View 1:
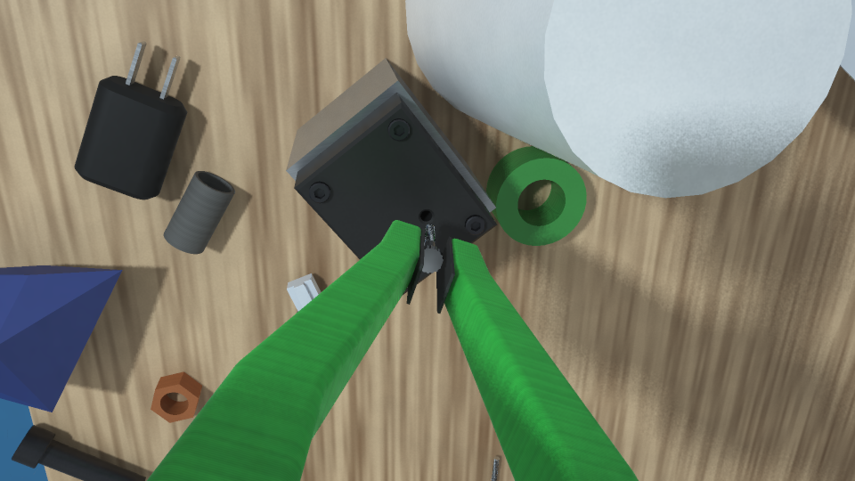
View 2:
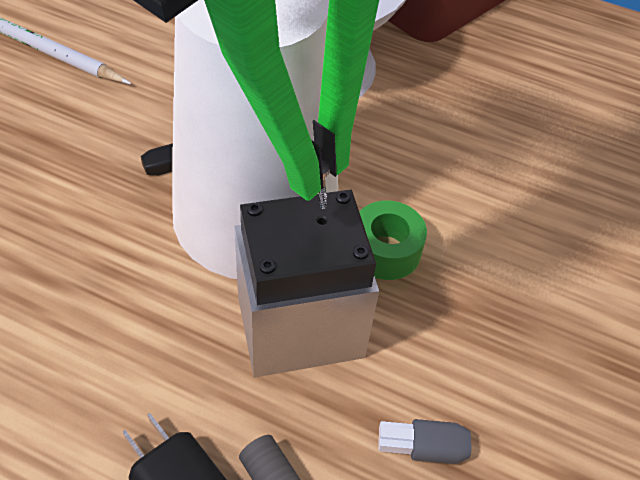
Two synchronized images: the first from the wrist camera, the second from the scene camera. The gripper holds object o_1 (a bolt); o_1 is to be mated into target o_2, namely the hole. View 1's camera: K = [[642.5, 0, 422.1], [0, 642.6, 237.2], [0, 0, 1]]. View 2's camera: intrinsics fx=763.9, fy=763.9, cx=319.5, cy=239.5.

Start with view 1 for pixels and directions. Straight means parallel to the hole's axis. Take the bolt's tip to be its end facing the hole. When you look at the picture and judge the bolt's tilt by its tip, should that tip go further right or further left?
The tip should go further left.
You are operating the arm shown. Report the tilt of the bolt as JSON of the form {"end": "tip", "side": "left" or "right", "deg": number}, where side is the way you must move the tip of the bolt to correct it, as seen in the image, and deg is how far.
{"end": "tip", "side": "left", "deg": 6}
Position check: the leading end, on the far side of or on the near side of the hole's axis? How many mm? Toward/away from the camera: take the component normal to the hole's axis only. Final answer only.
Far side, 0.1 mm
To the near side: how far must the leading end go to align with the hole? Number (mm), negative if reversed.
0.1
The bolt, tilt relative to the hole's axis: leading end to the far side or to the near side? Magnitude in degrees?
Far side, 5°
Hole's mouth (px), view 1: (426, 216)
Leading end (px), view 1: (429, 228)
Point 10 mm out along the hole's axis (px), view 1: (430, 228)
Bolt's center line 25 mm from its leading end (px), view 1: (429, 258)
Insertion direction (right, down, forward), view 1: [-0.12, -0.38, 0.92]
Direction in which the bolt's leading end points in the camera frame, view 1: [0.01, -0.33, 0.94]
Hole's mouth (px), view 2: (322, 220)
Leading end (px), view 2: (323, 206)
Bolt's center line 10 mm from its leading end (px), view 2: (322, 192)
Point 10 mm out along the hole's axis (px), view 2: (323, 205)
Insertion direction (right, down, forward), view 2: [-0.06, 0.61, 0.79]
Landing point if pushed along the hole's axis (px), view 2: (322, 220)
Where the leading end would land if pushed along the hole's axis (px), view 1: (426, 217)
